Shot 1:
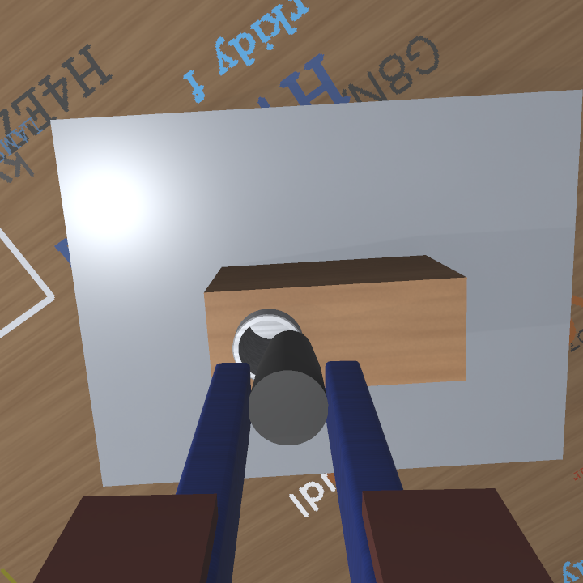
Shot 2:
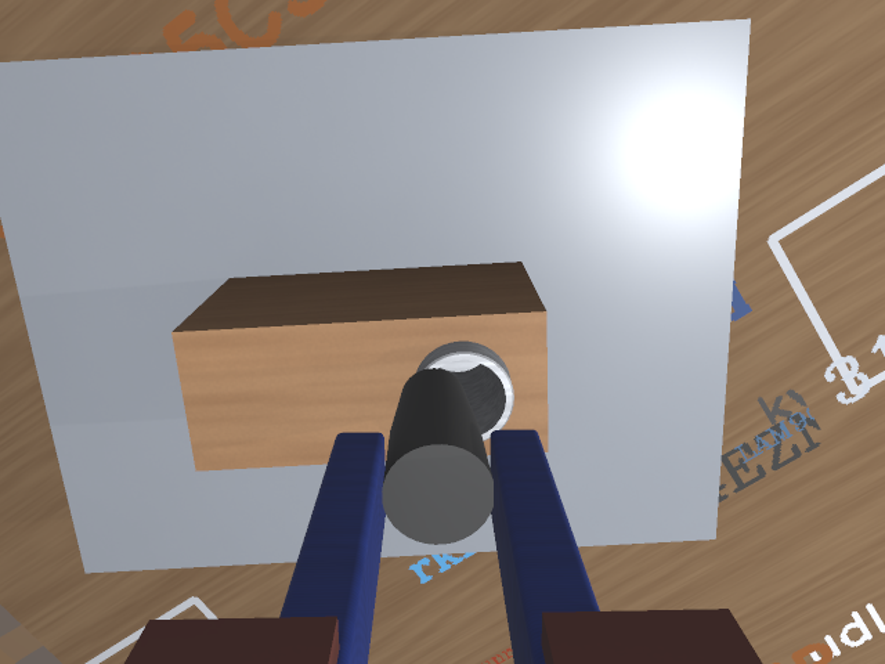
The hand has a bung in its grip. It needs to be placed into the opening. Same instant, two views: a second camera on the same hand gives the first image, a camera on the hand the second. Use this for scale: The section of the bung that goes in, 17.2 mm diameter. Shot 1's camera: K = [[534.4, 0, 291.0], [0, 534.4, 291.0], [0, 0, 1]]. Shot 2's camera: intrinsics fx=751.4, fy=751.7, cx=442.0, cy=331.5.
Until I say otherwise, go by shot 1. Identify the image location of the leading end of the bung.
x=290, y=351
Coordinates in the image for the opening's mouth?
x=268, y=349
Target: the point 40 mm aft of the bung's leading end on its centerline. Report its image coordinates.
x=288, y=408
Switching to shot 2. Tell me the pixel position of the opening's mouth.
x=463, y=400
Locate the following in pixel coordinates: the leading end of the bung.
x=433, y=398
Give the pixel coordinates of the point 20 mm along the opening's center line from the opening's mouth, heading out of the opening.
x=467, y=442
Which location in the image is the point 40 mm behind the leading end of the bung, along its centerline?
x=438, y=495
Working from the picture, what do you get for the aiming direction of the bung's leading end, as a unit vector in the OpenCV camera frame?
[-0.03, -0.31, 0.95]
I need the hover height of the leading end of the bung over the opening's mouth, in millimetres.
0 mm
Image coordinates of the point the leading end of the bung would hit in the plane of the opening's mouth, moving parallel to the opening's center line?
x=433, y=397
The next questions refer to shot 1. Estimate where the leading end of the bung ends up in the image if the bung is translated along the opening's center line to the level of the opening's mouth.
x=290, y=351
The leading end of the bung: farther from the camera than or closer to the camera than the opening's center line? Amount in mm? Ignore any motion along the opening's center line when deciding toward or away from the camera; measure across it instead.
0 mm
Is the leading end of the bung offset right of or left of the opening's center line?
Right
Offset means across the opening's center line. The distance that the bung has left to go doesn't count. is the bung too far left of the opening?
no
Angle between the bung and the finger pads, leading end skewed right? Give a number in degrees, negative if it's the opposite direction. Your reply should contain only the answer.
1
